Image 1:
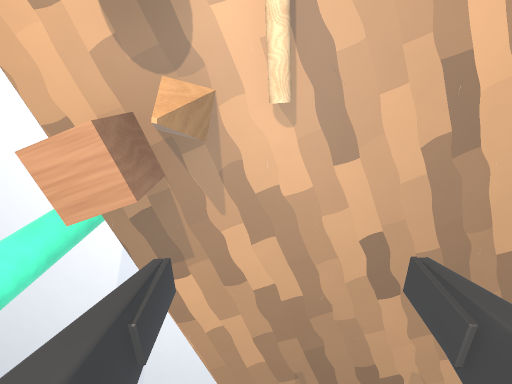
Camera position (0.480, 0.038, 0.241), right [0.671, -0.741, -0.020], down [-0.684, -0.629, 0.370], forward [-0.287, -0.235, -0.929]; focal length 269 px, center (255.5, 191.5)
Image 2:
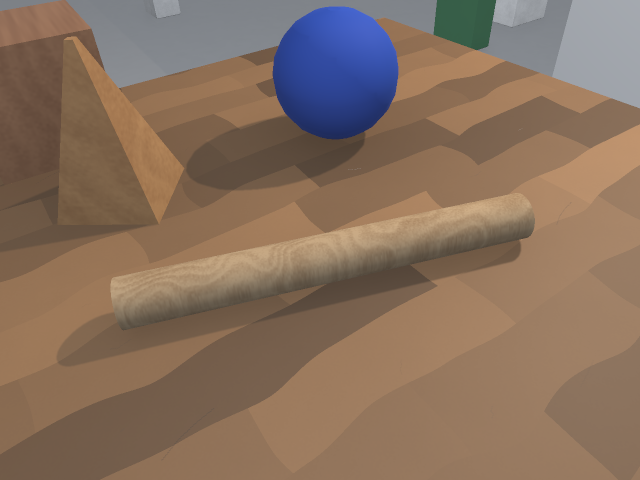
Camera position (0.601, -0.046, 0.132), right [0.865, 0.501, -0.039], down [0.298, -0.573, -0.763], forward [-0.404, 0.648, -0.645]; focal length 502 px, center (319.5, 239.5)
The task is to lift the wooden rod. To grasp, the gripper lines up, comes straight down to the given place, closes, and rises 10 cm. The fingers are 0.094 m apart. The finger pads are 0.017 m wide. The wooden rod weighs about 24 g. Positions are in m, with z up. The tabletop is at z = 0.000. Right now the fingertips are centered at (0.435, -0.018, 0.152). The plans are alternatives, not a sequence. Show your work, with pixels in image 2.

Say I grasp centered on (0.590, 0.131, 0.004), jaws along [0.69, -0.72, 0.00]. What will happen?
Open fingertips: (473, 164) and (605, 307)
Their height above the table: 0.004 m
Way in: clear.
The fingers overlap it by 0.015 m from their tips.
Width at the pads: 0.017 m
Once gripped, the pads press on it head-on.
Weight: about 24 g
Center of mass: (334, 256), 0.076 m horizontally from the middle of where it's gripped
The pads can hold that.
Answer: It's held firmly, and lifts cleanly.

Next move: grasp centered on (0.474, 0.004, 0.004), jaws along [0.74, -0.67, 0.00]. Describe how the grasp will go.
Open fingertips: (84, 248) and (71, 467)
Their height above the table: 0.004 m
Way in: clear.
Between the pads: nothing. They close 0.005 m to the side of it.
Answer: The fingers miss it, and close on air.
